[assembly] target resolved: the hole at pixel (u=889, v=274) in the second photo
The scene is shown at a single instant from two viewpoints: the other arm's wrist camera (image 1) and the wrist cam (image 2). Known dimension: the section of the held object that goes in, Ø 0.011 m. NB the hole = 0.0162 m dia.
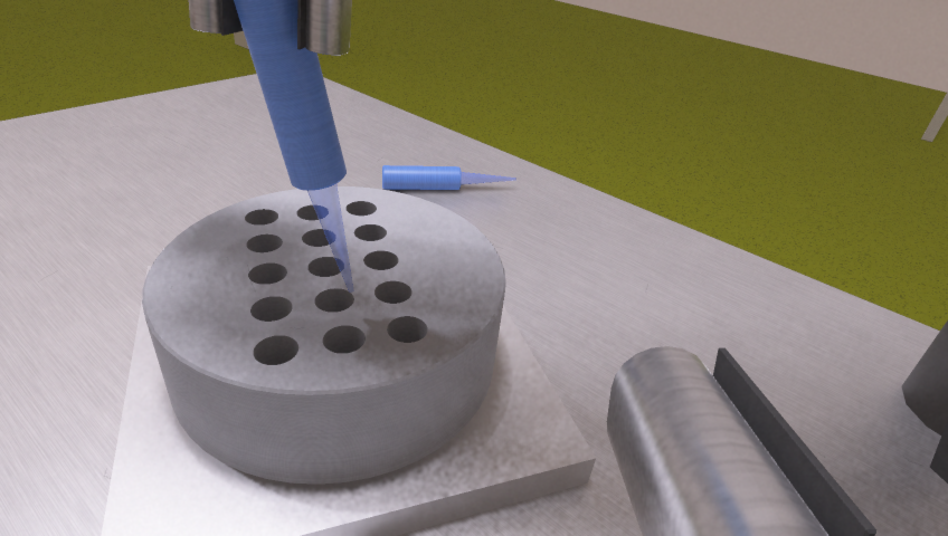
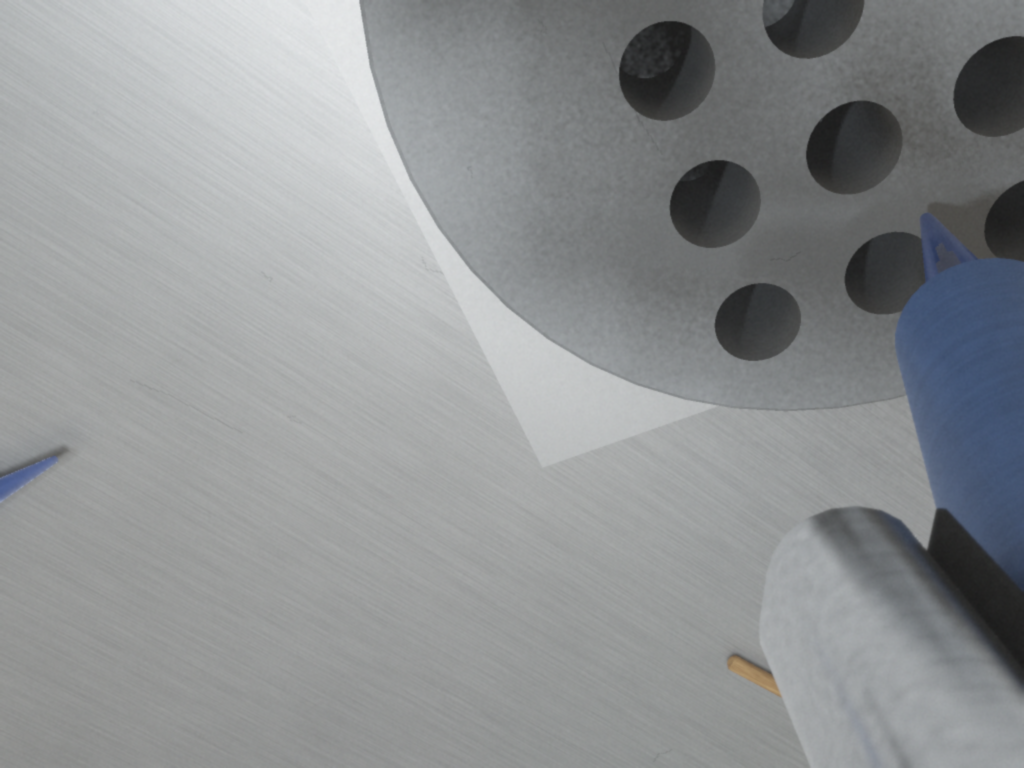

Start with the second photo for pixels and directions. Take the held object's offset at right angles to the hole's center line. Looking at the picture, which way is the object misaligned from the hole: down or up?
Up
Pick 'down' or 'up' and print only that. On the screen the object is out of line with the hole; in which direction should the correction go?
down
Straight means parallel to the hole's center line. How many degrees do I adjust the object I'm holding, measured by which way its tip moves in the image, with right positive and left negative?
-11.6°
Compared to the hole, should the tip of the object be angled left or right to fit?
Left.
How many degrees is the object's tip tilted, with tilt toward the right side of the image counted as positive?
11.6°
